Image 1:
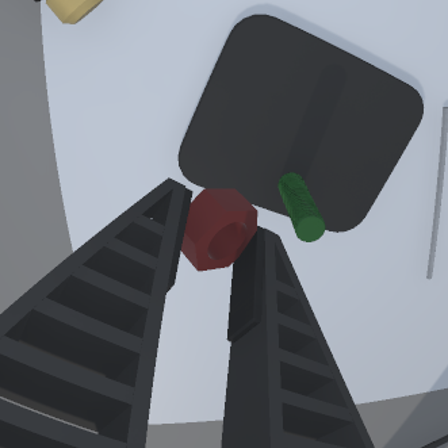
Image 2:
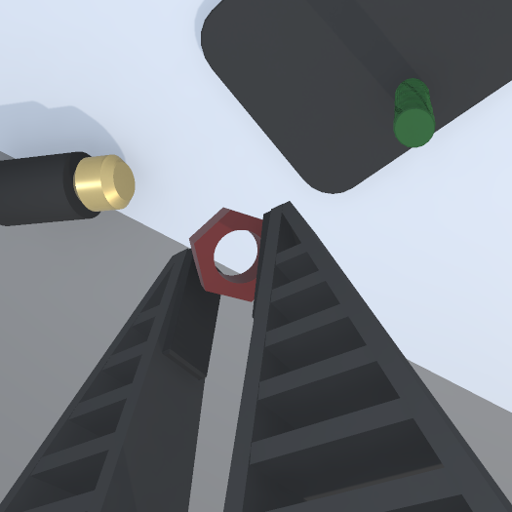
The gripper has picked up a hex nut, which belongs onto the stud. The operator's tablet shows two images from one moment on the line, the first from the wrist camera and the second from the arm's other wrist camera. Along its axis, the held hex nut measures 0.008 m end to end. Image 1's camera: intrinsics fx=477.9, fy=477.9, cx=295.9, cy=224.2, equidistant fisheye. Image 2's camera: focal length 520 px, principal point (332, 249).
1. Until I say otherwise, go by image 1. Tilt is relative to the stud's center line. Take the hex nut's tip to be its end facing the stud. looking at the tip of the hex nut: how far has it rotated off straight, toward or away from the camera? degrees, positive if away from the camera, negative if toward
-25°
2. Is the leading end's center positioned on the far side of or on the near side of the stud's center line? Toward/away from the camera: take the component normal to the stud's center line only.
near side
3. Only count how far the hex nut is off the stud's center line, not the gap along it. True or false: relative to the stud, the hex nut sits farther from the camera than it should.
False
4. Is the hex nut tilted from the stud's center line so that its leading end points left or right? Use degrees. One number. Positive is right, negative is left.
-25
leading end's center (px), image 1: (205, 217)
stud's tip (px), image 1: (310, 229)
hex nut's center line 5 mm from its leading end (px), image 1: (218, 231)
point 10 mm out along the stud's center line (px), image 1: (318, 246)
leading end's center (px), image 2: (232, 250)
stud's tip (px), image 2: (414, 128)
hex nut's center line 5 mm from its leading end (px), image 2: (237, 254)
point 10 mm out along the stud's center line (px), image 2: (415, 141)
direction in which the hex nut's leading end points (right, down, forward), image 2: [-0.37, -0.14, 0.92]
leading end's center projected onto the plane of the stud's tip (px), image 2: (266, 191)
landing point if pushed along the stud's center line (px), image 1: (202, 163)
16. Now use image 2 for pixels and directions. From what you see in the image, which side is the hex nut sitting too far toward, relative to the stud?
The left
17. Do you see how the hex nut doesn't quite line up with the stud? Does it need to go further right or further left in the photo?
It needs to go further right.
